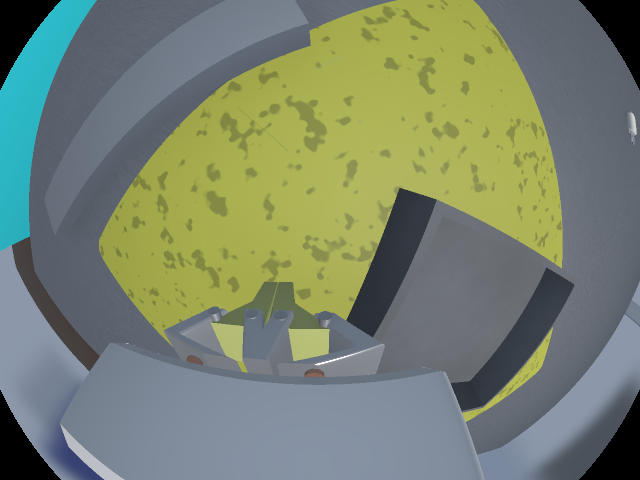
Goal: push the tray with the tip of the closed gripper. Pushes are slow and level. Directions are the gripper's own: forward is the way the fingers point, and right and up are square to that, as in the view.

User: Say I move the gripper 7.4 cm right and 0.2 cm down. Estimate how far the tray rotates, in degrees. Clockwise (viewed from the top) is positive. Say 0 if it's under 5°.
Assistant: 11
